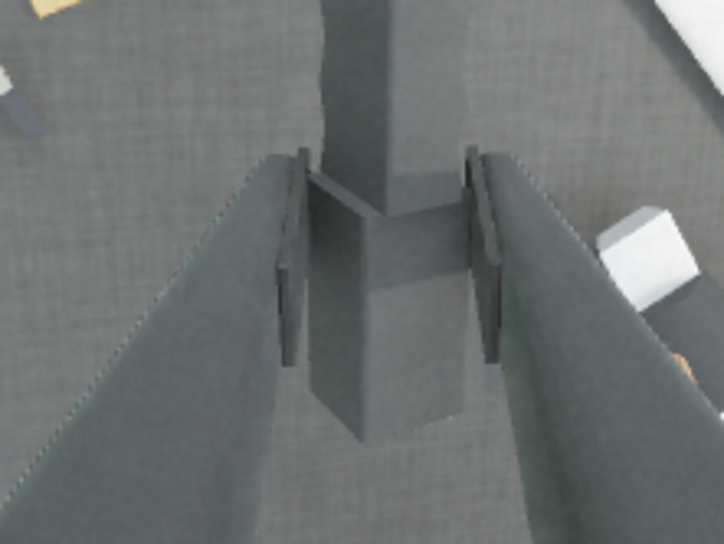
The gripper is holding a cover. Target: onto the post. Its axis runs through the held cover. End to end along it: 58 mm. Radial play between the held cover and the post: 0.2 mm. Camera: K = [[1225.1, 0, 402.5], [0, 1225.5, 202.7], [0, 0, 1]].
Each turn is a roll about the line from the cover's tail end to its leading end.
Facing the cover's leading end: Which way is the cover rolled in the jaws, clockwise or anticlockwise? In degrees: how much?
30° clockwise
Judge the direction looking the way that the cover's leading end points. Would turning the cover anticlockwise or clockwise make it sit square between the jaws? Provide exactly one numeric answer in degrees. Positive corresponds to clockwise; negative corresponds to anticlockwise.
30
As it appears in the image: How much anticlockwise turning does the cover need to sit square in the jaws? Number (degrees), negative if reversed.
-30
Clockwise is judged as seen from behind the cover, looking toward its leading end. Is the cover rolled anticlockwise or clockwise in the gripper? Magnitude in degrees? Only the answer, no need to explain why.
30° anticlockwise
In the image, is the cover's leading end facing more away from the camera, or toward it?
Away
